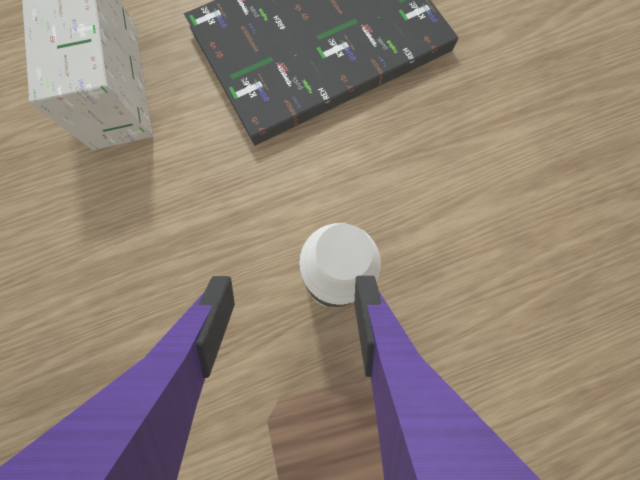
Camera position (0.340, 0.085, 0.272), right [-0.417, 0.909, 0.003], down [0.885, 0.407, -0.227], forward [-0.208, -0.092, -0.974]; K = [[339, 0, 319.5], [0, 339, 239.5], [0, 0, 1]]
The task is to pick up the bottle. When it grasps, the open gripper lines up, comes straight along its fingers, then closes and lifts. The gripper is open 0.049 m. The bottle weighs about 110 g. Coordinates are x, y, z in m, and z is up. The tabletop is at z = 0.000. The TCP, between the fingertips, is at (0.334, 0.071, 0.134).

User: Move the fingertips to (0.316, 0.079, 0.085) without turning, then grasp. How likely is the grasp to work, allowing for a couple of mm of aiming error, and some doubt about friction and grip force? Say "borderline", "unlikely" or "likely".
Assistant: borderline

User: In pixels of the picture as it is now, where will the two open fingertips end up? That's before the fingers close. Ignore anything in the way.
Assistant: (283, 273) and (371, 273)

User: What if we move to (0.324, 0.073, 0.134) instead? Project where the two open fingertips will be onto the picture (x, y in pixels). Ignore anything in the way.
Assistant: (248, 270) and (368, 270)

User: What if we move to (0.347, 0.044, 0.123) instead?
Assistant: (168, 294) and (282, 293)
